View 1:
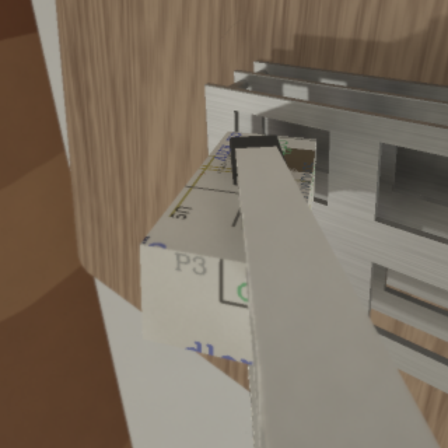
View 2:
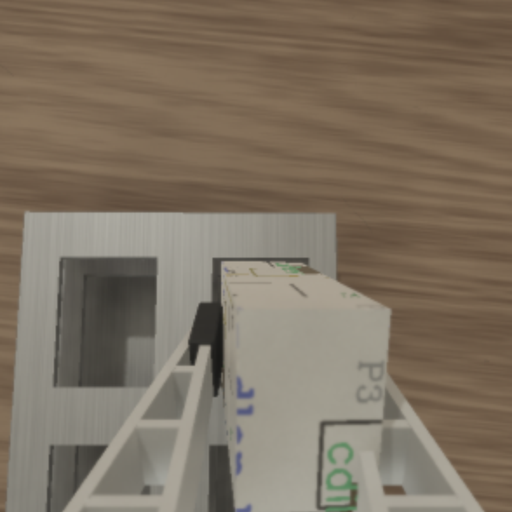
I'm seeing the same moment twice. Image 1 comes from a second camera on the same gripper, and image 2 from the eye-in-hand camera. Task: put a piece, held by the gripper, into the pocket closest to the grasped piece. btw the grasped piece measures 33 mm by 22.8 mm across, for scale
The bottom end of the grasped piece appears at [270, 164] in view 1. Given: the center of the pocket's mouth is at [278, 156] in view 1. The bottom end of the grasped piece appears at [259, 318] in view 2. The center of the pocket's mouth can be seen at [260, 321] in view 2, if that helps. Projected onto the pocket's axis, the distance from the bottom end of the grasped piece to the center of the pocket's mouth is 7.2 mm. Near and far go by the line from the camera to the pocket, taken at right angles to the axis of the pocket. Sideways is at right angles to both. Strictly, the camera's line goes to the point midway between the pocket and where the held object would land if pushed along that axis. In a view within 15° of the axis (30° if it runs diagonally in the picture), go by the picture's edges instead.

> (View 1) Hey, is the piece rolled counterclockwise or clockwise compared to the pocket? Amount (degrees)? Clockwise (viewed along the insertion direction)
0 degrees

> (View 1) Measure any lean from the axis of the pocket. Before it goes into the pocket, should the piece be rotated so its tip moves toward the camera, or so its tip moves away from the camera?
It should be rotated so its tip moves toward the camera.

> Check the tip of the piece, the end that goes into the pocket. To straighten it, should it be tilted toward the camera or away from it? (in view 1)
Toward the camera
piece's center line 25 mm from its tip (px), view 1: [258, 193]
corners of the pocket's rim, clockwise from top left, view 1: [234, 110], [329, 131], [327, 206], [236, 176]
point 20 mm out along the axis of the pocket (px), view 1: [252, 178]
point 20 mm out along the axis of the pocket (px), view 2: [259, 309]
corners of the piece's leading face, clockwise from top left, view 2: [221, 261], [300, 262], [296, 371], [220, 372]
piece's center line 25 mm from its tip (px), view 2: [269, 337]
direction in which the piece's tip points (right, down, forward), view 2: [-0.13, -0.23, 0.97]
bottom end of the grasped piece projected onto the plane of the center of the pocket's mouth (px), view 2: [260, 322]
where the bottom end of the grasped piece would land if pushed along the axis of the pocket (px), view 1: [279, 156]
